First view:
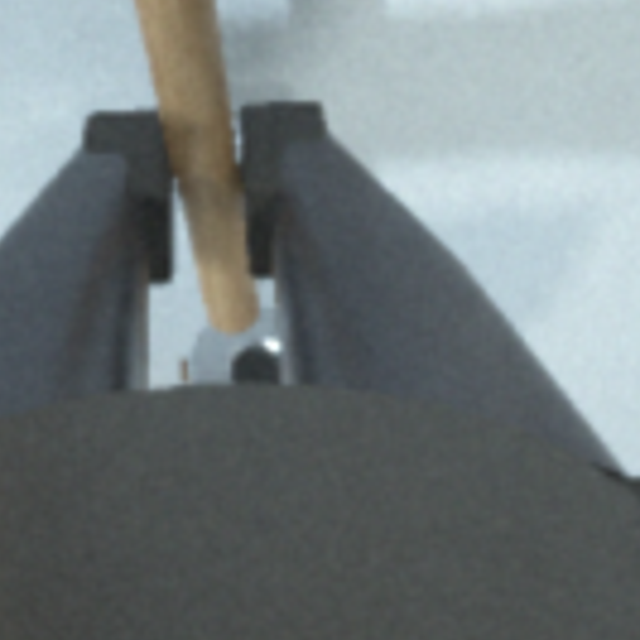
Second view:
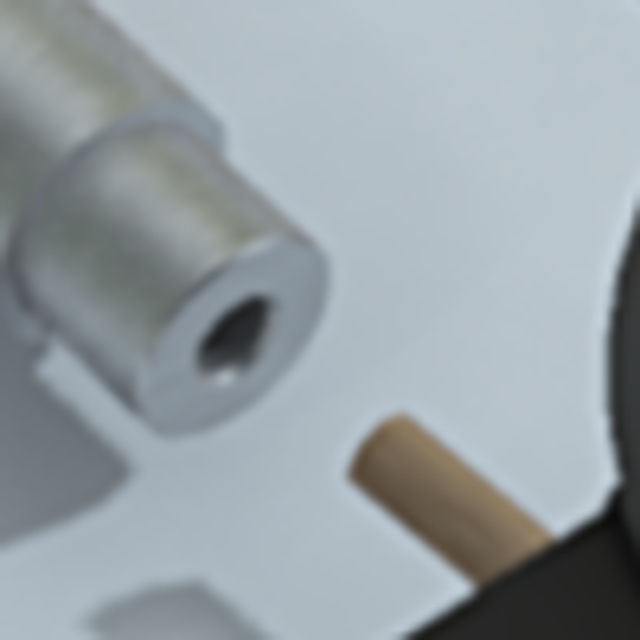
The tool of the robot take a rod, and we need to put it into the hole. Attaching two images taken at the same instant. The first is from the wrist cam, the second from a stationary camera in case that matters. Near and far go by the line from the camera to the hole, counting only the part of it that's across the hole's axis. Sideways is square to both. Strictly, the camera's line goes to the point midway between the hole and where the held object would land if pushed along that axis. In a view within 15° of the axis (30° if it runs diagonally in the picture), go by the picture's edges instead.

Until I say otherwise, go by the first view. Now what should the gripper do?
Swing the rod's tail end 3° right, pivoting on its leading end. Move the rod 3.1 mm right and 2.6 mm towards the camera. Then push it straight in.
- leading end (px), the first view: (233, 308)
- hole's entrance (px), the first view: (257, 367)
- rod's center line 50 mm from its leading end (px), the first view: (190, 83)
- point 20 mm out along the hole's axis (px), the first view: (257, 305)
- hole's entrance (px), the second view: (237, 340)
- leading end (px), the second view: (380, 450)
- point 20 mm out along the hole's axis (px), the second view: (405, 496)
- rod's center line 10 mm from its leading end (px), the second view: (471, 525)
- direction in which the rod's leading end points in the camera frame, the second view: [-0.64, -0.59, 0.49]
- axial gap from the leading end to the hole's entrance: 13.7 mm
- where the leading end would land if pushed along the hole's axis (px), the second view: (267, 344)
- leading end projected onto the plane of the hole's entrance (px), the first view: (235, 351)
